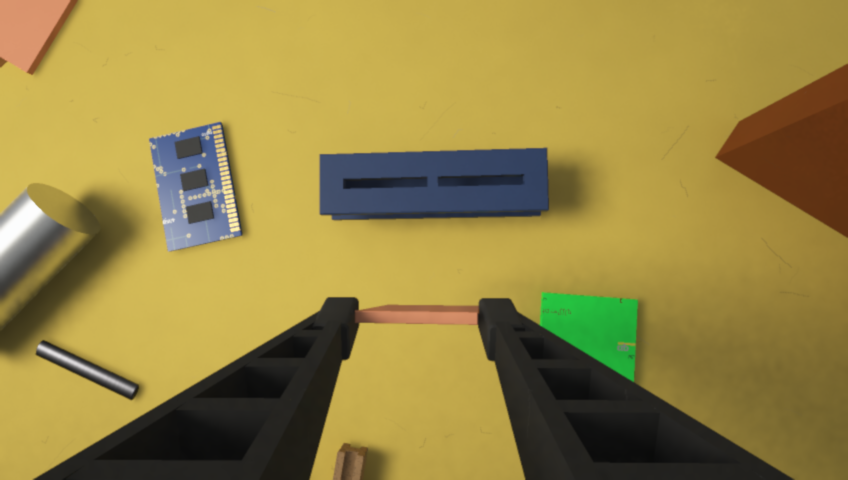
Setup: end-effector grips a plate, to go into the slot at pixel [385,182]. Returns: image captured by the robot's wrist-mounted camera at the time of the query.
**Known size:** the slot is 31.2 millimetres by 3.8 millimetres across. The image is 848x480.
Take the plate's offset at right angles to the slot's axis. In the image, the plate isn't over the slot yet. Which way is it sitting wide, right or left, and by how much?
Right, 18 mm
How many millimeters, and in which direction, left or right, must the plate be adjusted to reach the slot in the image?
18 mm, left
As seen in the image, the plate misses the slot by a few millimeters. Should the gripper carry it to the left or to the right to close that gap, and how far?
To the left, 18 mm
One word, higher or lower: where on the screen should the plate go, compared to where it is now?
higher
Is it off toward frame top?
No
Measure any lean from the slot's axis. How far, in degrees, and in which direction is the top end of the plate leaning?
3° to the left
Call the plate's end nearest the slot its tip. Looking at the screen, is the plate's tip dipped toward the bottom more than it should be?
Yes
